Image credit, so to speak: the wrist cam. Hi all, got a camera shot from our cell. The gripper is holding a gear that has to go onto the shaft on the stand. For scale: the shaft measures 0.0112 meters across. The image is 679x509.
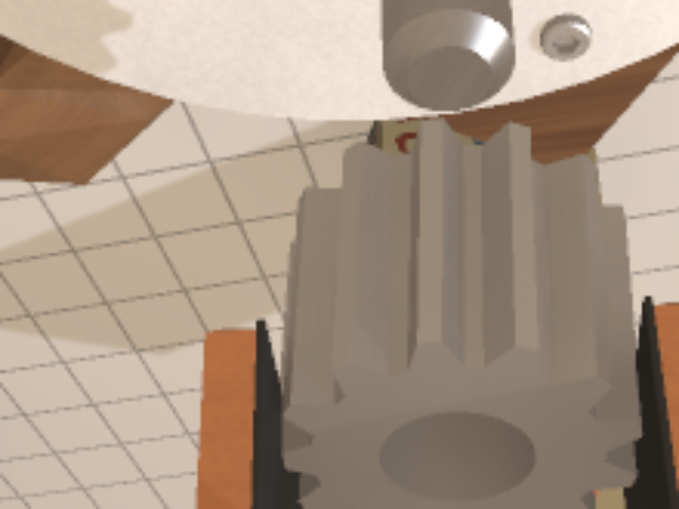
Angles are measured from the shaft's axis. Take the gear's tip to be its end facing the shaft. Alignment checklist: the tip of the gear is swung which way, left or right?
right
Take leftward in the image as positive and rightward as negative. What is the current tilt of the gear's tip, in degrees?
-2°
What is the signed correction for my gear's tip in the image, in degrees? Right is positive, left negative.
-2°
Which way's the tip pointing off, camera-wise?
Away from the camera.
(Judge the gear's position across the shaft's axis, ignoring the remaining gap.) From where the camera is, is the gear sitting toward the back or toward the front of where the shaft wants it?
back
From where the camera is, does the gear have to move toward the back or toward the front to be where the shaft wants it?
front
